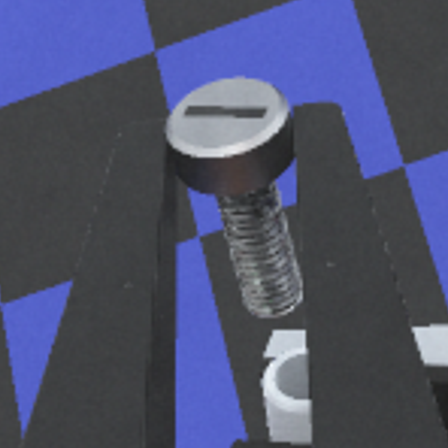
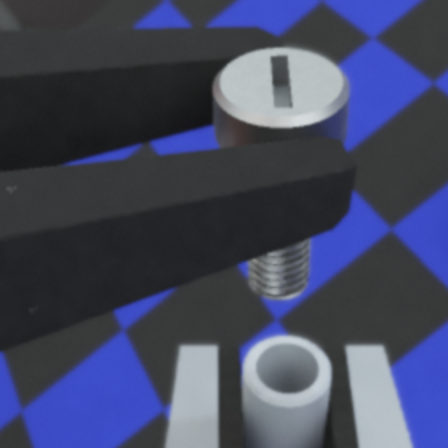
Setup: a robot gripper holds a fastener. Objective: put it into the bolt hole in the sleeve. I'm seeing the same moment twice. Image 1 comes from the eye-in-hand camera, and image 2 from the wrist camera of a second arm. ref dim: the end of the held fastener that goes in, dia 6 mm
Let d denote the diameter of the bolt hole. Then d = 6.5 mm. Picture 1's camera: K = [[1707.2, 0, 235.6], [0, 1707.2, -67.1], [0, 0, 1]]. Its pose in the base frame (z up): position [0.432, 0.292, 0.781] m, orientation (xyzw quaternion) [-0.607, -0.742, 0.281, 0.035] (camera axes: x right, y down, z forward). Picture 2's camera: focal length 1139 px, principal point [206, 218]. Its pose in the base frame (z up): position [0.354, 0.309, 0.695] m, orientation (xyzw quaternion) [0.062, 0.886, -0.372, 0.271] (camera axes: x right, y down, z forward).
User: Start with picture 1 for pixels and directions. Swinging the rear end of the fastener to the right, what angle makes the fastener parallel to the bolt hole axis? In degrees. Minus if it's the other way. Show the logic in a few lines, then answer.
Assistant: Leading end at [274, 297]
20 mm back along its center line: [231, 136]
If it were straight, that would be at [250, 133]
The difference has a component of 19.4 px to the left
At about 10.98 px/mm, that's 19.4 / 10.98 = 1.8 mm
Its rear end leans asin(1.8 / 20) = 5° that way, so its leading end points to the right
=> 5
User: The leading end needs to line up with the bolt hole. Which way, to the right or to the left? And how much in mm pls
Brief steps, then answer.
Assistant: Leading end at [274, 297], bolt hole at [306, 376]
Gap along the axis ≈ 11.5 mm
Pushed straight in, it lands at [286, 383]
Its miss has a component of 20.4 px to the left
Scale that way ≈ 9.96 px/mm
Offset = 20.4 / 9.96 = 2.0 mm
=> 2.0 mm right
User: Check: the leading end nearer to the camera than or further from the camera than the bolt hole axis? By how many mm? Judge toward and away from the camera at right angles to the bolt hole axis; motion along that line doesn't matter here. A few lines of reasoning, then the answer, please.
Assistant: Picture 1: leading end at [274, 297], bolt hole at [306, 376]
Picture 2: leading end at [278, 280], bolt hole at [287, 368]
Let g be the gap along the axis, d the offset away from picture 1's camera, and s the offset to the right in picture 1
s ≈ -2.0 mm
In picture 1 it looks 7.7 mm out along the axis: 0.71 g + 0.7 d + 0.01 s = 7.7
In picture 2 it looks -1.5 mm across the axis (right is positive): 0.89 d + 0.46 s = -1.5
Solving: g = 11.5 mm, d = -0.7 mm
=> 0.7 mm nearer
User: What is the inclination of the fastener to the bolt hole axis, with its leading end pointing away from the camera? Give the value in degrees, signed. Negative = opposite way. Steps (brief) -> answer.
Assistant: Leading end at [274, 297]
20 mm back along its center line: [231, 136]
If it were straight, that would be at [250, 133]
The difference has a component of 0.0 px further from the camera
At about 6.62 px/mm, that's 0.0 / 6.62 = 0.0 mm
Its rear end leans asin(0.0 / 20) = 0° that way
=> 0
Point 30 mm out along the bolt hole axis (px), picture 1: [274, 138]
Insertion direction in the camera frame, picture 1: [0.12, 0.86, 0.50]
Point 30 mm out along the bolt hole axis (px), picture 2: [305, 148]
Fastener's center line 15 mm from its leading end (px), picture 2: [280, 156]
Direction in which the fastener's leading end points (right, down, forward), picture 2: [0.03, 0.76, 0.65]
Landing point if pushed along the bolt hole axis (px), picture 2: [273, 354]
